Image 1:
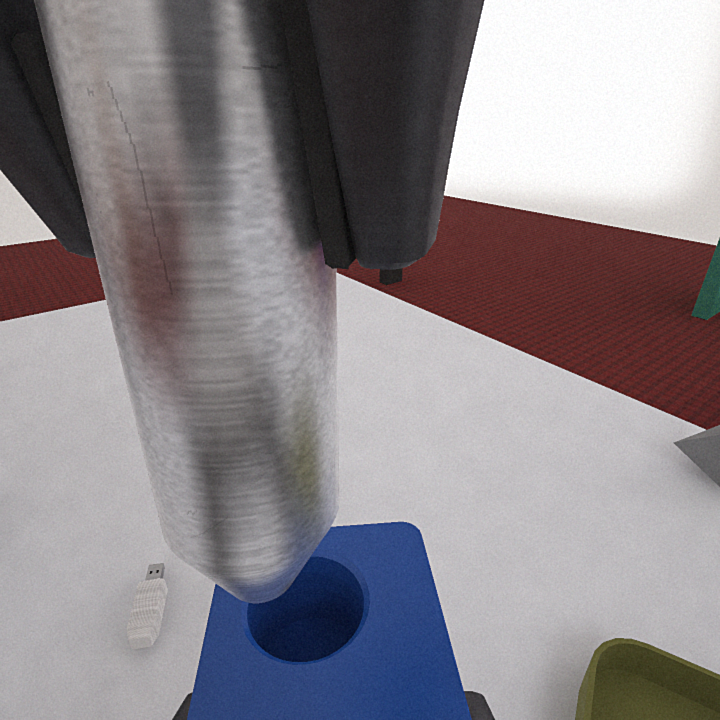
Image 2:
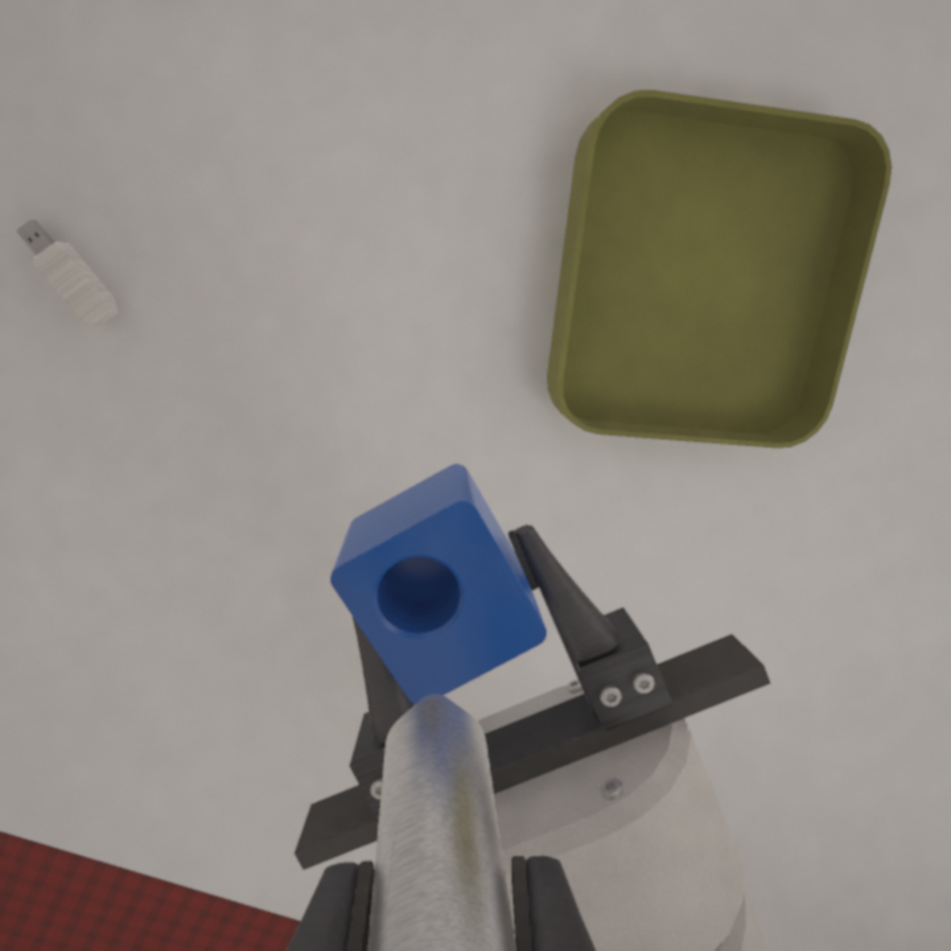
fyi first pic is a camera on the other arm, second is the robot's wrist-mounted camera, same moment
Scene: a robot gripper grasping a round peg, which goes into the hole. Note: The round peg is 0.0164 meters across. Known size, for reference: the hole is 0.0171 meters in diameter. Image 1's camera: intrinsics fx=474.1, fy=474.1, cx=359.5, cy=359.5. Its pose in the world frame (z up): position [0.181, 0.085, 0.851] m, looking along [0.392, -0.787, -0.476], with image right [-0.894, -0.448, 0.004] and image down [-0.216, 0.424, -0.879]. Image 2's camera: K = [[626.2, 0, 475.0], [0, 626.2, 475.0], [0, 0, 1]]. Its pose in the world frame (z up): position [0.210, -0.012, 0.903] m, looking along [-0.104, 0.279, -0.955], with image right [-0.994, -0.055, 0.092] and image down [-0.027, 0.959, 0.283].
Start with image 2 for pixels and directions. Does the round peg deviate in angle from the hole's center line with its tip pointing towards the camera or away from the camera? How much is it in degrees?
0°
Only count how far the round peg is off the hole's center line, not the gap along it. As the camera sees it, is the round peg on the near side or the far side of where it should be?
the far side
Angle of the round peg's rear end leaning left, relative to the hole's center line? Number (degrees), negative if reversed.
-1
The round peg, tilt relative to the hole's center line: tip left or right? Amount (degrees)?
left, 1°
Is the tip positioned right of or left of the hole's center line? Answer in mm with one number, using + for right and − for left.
3.3
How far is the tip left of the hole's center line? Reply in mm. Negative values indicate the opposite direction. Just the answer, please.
-3.3
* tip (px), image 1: [261, 573]
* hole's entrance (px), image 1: [305, 599]
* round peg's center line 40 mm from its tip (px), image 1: [211, 153]
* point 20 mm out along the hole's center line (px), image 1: [297, 494]
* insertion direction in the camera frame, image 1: [0.01, 0.90, 0.44]
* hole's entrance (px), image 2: [418, 597]
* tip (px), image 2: [434, 711]
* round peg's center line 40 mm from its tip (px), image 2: [441, 921]
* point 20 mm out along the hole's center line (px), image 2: [416, 648]
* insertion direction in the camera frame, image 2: [-0.07, -0.25, 0.96]
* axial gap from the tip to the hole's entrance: 20.6 mm
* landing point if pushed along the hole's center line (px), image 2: [434, 650]
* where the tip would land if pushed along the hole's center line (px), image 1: [278, 689]
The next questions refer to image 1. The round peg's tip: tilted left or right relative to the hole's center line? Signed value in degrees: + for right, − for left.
-1
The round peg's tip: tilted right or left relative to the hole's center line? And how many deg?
left, 1°
